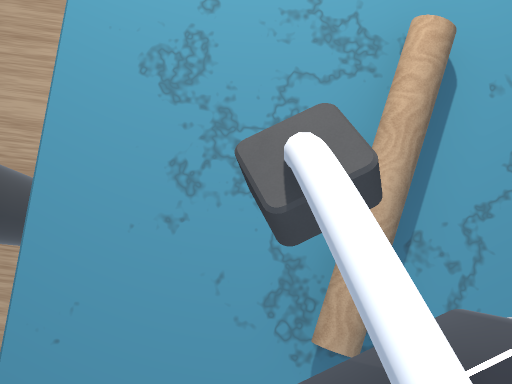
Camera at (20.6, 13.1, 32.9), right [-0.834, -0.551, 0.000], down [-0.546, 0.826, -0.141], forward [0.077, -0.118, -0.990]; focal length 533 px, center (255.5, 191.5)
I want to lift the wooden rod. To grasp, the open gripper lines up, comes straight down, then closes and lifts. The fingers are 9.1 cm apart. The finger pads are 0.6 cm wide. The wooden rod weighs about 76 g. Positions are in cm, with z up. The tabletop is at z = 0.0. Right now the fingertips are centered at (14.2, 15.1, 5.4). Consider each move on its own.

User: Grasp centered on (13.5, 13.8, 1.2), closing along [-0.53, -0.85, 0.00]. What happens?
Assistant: It slips out as the fingers close.

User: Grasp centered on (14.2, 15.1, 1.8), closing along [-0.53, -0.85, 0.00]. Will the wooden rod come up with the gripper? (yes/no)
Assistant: no

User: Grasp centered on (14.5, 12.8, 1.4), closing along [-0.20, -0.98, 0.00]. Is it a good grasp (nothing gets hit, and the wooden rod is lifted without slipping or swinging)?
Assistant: No

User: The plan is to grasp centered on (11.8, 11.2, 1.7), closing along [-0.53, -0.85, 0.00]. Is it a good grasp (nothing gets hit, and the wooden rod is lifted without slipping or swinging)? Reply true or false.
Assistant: false

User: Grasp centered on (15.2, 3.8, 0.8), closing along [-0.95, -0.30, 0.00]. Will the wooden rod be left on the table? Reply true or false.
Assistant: false

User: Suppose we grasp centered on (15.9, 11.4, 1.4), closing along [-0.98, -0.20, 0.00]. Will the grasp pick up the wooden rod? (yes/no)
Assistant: yes

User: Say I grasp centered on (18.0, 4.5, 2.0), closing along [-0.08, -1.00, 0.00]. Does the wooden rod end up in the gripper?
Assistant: No.

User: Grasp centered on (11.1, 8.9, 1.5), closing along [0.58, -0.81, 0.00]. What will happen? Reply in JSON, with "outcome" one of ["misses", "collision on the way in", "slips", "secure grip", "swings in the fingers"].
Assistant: {"outcome": "misses"}

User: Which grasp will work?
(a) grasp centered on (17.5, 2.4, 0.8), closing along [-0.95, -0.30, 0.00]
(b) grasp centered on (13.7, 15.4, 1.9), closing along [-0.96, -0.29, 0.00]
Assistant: (a)
